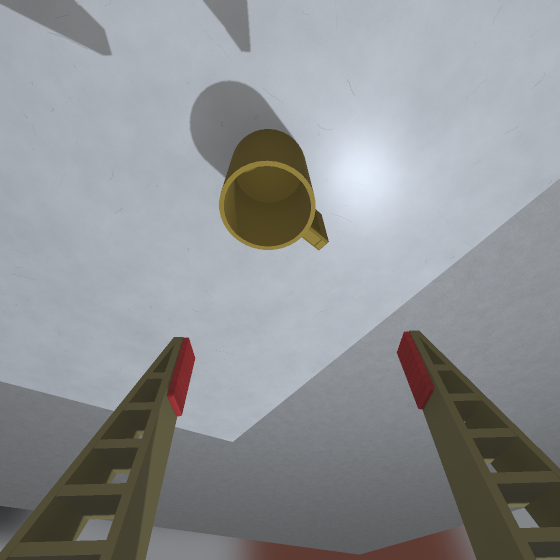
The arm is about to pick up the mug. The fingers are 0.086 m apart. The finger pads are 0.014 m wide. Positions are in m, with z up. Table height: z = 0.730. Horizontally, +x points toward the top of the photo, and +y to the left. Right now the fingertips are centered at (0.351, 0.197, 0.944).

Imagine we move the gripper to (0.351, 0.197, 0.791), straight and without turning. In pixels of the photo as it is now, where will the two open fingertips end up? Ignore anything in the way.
(231, 194) and (338, 191)

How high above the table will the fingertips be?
0.061 m

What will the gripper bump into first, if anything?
The mug

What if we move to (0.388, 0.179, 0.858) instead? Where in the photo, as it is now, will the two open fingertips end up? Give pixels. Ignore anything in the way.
(245, 180) and (400, 176)

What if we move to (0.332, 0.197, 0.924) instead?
(207, 339) and (377, 334)
